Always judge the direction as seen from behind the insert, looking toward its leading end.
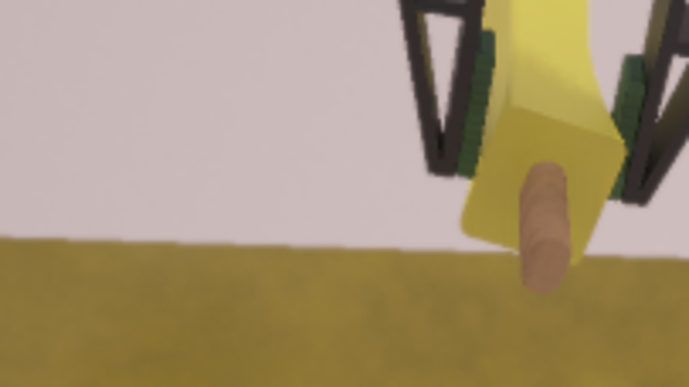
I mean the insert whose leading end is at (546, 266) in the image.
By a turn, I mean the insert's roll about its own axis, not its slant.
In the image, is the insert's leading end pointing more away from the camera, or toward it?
Toward
